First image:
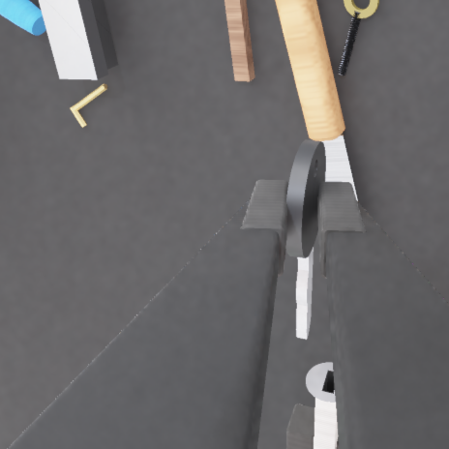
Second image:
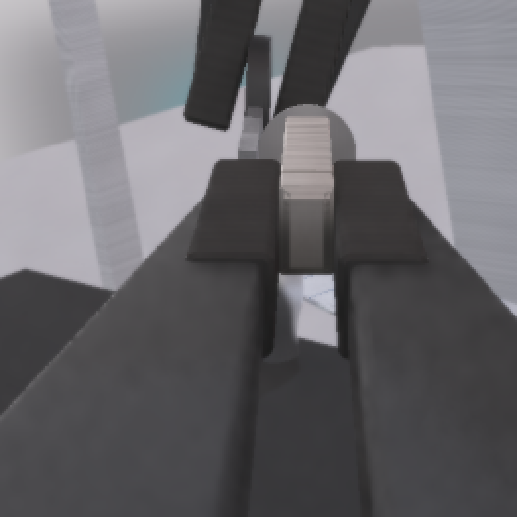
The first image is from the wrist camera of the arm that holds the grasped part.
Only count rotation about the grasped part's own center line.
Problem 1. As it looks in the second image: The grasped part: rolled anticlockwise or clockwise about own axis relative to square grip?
Anticlockwise
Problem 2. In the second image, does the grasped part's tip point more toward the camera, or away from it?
Toward
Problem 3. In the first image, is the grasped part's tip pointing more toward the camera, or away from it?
Away
